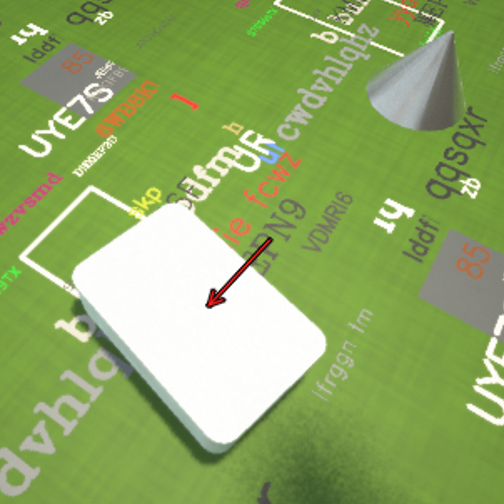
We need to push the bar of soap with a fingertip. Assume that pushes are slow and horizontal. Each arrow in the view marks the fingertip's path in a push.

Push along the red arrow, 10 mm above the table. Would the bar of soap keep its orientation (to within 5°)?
Yes.
